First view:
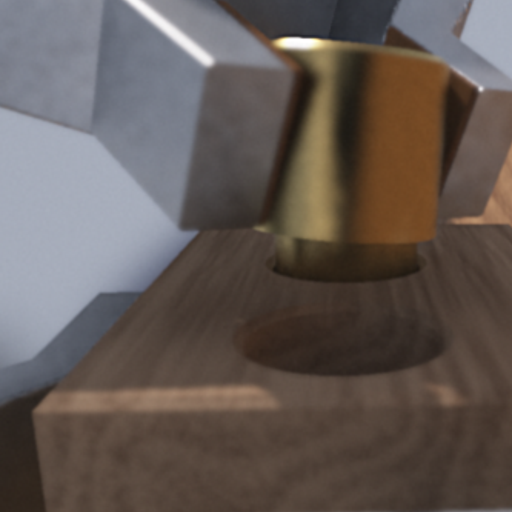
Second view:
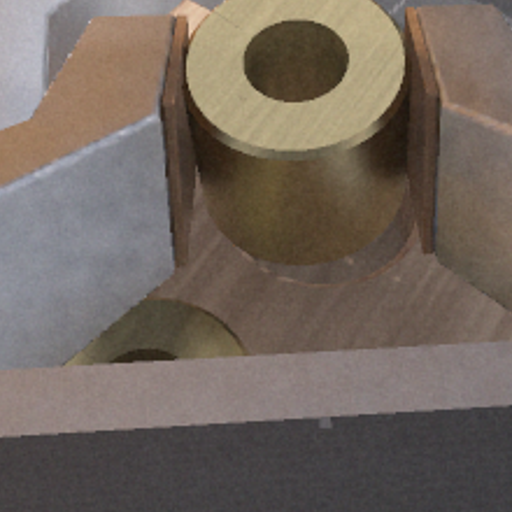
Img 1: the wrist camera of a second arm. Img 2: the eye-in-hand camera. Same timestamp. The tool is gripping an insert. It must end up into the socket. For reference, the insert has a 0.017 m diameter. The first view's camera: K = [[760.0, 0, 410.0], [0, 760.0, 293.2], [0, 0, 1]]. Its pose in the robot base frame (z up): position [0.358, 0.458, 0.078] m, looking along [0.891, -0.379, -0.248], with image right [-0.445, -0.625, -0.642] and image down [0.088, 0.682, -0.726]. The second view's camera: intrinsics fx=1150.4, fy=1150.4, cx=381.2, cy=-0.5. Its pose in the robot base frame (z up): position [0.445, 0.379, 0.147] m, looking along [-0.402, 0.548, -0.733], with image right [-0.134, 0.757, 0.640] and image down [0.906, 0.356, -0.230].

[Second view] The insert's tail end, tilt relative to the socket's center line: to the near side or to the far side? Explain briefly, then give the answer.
If it were straight, the insert would be seen about 35° from end-on
It's seen about 33° from end-on
Its tail end leans 35 - 33 = 2° to the near side, so its leading end points to the far side
=> Near side
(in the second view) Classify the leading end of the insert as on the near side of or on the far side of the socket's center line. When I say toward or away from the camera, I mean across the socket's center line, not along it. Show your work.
The second view: leading end at [304, 173], socket at [322, 193]
The first view: leading end at [341, 228], socket at [344, 333]
Let g be the gap along the axis, d the offset away from the second view's camera, and s the offset to the right in the second view
s ≈ -1.7 mm
In the second view it looks 1.4 mm out along the axis: 0.56 g + 0.83 d + 0.01 s = 1.4
In the first view it looks 9.5 mm out along the axis: 0.94 g - 0.31 d - 0.15 s = 9.5
Solving: g = 8.5 mm, d = -4.0 mm
=> Near side
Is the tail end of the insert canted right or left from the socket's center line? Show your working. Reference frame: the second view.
Leading end at [304, 173]
10 mm back along its center line: [299, 101]
If it were straight, that would be at [312, 98]
The difference has a component of 13.1 px left
At about 13.03 px/mm, that's 13.1 / 13.03 = 1.0 mm
Its tail end leans asin(1.0 / 10) = 6° that way, so its leading end points right
=> Left
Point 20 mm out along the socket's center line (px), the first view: [342, 99]
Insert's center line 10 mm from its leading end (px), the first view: [348, 114]
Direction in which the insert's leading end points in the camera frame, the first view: [-0.08, 0.98, 0.20]
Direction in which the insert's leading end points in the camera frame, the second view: [-0.01, 0.66, 0.75]
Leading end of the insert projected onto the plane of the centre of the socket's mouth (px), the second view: [298, 229]
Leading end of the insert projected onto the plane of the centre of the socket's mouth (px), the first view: [342, 317]
